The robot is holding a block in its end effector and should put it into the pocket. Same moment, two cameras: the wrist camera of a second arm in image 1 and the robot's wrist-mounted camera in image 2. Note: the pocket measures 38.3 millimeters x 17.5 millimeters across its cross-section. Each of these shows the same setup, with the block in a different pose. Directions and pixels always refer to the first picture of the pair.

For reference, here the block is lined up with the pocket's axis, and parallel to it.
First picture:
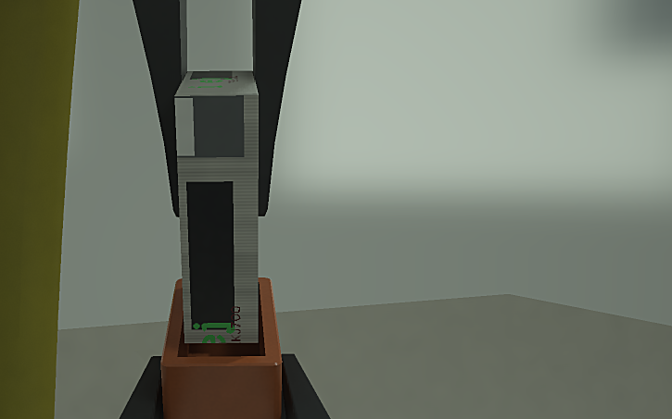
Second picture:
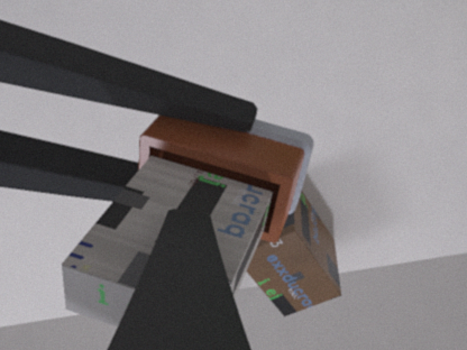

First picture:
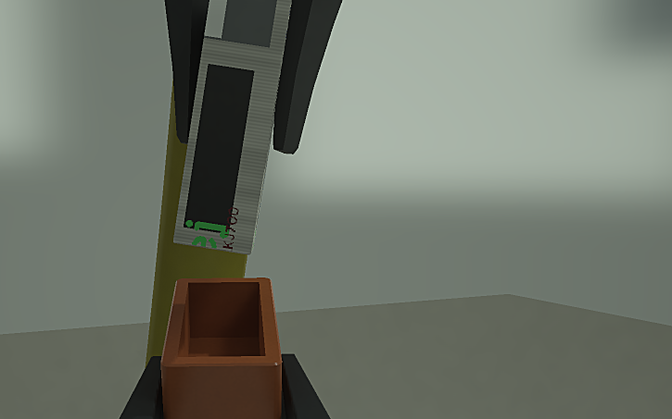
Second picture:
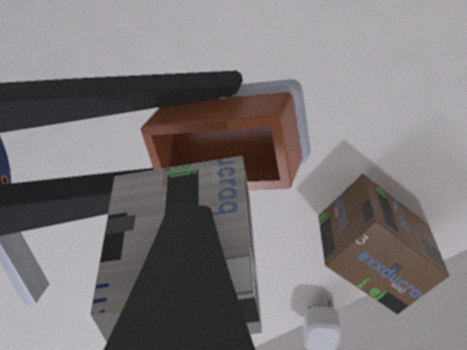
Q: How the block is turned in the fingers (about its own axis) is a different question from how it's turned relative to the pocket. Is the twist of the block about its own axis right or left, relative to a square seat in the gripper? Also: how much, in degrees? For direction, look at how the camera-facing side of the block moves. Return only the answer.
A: Right, 18°

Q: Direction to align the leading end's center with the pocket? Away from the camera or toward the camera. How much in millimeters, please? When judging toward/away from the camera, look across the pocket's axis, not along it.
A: Away, 3.3 mm

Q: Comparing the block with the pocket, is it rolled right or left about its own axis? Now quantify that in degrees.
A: Left, 4°

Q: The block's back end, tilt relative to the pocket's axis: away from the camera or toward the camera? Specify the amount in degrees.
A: Away, 17°

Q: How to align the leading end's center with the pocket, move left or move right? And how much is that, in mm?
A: Right, 0.7 mm

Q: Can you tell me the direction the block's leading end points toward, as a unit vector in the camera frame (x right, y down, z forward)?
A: [-0.16, 0.98, 0.08]

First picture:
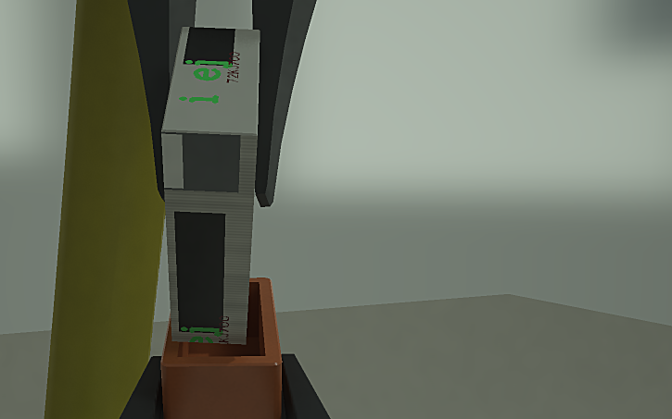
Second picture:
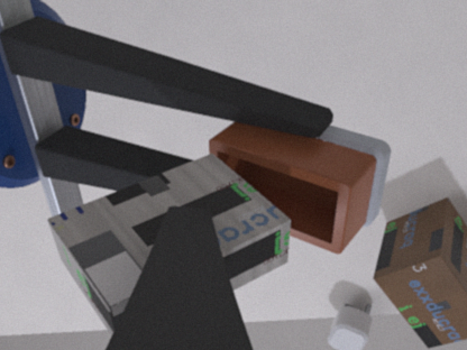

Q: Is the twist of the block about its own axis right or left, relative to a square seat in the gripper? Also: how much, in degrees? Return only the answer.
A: Right, 4°

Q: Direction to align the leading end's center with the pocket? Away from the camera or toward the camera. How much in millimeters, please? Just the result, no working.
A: Away, 2.2 mm

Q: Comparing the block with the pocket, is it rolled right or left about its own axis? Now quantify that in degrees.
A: Left, 2°

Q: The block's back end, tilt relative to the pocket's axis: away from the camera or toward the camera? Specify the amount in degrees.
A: Toward, 22°

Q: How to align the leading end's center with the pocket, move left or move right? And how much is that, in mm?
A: Right, 1.8 mm

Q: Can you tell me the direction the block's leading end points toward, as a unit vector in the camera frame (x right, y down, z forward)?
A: [-0.03, 0.72, 0.70]

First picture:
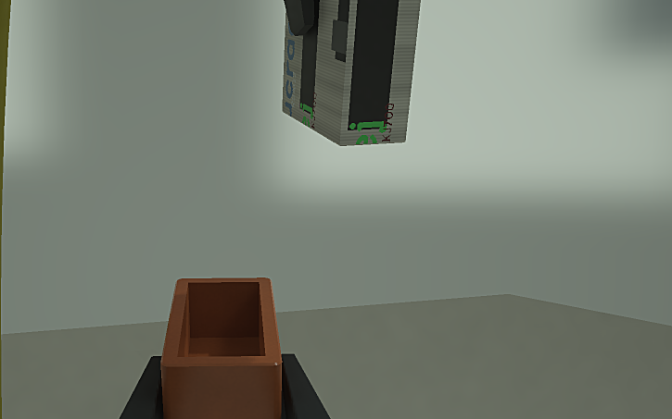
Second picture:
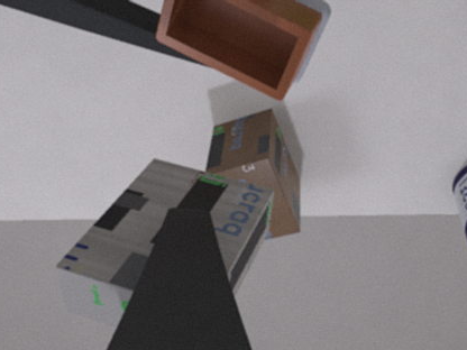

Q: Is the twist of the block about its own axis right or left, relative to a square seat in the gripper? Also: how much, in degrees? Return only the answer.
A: Right, 5°

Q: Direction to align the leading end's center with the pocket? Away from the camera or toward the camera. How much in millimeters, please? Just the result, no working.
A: Toward, 18.8 mm

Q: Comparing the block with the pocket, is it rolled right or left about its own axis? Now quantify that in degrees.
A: Right, 15°

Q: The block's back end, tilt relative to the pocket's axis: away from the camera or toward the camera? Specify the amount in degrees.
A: Toward, 2°

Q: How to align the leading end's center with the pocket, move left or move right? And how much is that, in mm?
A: Left, 25.2 mm

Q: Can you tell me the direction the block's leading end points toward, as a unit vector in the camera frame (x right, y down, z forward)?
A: [-0.01, 0.91, 0.41]

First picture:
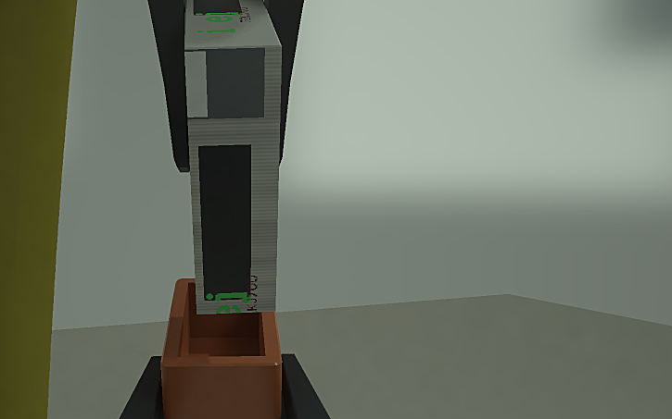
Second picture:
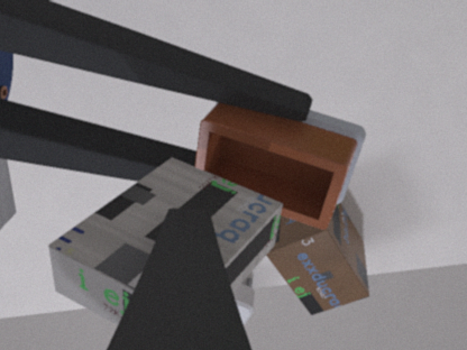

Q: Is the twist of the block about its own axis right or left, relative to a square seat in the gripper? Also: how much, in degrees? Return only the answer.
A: Right, 2°

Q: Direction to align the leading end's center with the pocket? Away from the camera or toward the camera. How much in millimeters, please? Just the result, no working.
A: Away, 7.4 mm

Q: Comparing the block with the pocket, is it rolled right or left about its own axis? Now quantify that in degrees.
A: Right, 3°

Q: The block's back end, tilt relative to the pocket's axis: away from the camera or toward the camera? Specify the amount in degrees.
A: Toward, 10°

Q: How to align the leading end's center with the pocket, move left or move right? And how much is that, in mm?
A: Left, 2.1 mm

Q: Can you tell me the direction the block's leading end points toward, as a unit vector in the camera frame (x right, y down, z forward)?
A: [0.01, 0.84, 0.53]

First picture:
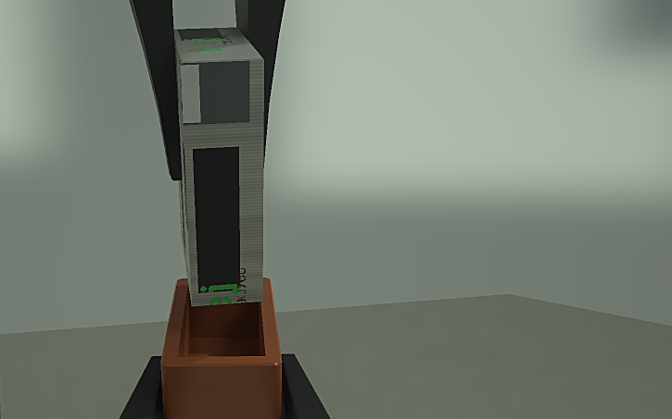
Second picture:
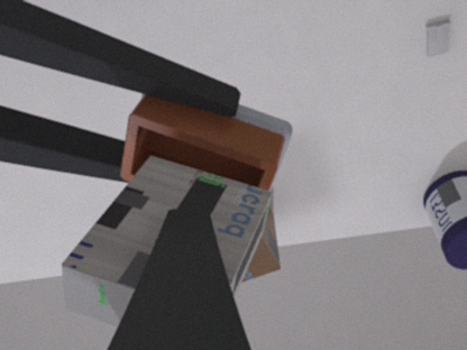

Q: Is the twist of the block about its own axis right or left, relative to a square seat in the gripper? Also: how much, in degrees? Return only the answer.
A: 0°

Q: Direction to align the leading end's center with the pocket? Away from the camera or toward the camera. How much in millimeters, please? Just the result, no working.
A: Toward, 6.1 mm

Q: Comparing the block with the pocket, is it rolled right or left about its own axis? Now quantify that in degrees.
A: Right, 7°

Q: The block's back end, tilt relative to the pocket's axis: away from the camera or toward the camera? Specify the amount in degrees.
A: Toward, 5°

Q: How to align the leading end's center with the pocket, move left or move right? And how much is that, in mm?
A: Right, 0.8 mm

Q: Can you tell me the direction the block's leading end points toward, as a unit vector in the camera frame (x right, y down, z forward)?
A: [0.01, 0.89, 0.46]
